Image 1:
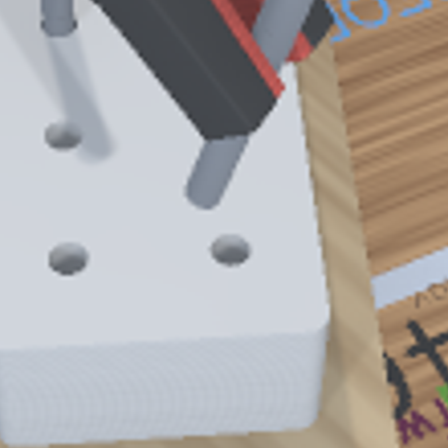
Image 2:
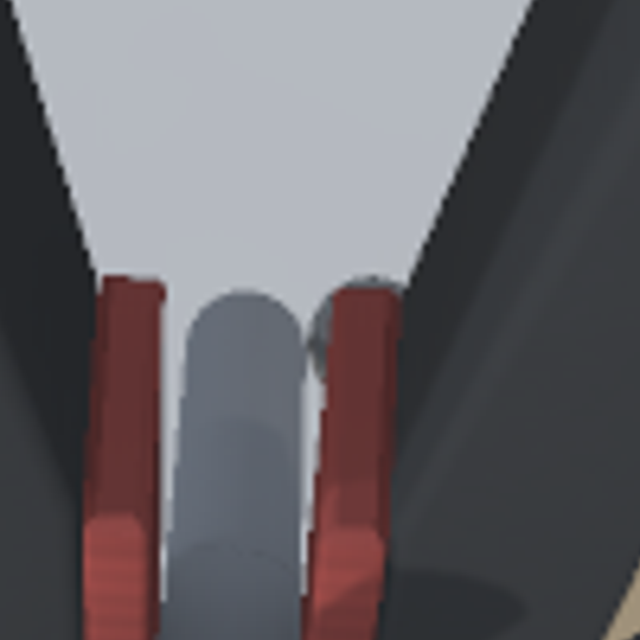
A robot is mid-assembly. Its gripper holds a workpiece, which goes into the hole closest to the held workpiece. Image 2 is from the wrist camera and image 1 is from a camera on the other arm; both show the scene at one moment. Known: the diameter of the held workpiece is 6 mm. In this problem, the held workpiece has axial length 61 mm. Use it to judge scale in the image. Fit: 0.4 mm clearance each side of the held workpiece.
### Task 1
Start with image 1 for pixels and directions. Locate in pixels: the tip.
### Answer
x=203, y=192
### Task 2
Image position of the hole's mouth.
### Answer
x=230, y=249
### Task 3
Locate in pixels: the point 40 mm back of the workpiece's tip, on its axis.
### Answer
x=271, y=39
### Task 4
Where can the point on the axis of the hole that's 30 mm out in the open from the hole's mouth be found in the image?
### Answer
x=235, y=129
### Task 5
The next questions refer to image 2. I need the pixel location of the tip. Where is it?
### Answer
x=245, y=351
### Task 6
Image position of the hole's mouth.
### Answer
x=369, y=342
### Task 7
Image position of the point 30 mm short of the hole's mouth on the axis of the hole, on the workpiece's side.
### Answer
x=385, y=422
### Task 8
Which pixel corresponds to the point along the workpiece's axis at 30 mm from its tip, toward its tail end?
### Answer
x=229, y=631
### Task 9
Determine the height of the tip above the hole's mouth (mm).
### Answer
21 mm
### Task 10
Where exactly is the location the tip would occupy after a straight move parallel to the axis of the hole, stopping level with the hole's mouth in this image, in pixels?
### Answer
x=249, y=302
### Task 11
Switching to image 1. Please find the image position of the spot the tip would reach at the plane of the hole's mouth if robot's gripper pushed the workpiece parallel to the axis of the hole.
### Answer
x=202, y=274
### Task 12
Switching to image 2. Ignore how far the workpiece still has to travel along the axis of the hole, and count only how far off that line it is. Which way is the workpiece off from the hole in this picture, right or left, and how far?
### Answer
Left, 7 mm
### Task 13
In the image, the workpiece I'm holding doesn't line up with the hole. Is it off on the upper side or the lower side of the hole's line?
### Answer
upper
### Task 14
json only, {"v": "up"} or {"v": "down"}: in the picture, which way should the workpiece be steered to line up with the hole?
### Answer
{"v": "down"}
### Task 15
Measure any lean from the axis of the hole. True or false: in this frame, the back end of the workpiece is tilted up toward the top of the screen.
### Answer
False
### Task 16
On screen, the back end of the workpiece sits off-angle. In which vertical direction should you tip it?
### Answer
Up
